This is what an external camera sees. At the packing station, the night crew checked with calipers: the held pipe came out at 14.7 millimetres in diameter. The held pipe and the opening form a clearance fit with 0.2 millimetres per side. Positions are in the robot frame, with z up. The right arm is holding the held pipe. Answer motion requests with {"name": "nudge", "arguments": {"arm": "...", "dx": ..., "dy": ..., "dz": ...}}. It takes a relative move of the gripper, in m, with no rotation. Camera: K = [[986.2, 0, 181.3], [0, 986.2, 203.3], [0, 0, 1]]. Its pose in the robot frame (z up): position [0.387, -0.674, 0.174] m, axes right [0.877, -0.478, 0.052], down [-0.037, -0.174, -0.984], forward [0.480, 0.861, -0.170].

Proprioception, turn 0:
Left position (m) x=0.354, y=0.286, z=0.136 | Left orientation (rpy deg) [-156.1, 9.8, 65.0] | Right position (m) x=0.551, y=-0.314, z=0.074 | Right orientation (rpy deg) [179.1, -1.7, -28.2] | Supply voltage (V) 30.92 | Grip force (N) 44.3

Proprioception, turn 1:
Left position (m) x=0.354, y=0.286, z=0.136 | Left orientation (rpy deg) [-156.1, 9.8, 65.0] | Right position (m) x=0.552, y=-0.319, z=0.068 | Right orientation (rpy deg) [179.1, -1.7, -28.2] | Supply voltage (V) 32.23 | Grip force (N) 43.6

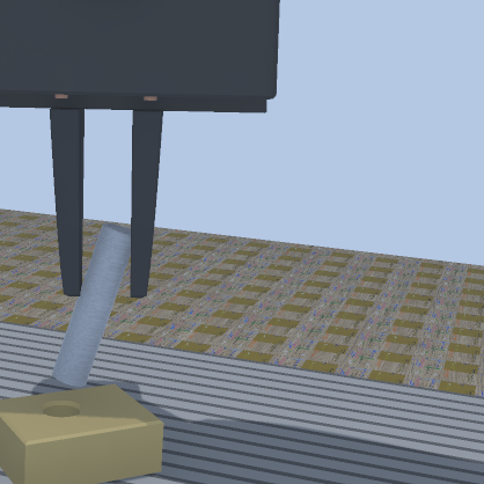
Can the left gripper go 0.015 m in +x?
{"name": "nudge", "arguments": {"arm": "left", "dx": 0.015, "dy": 0.000, "dz": 0.000}}
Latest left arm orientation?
[-156.1, 9.8, 65.0]
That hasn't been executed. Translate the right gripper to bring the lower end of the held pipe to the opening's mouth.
{"name": "nudge", "arguments": {"arm": "right", "dx": -0.006, "dy": -0.007, "dz": -0.010}}
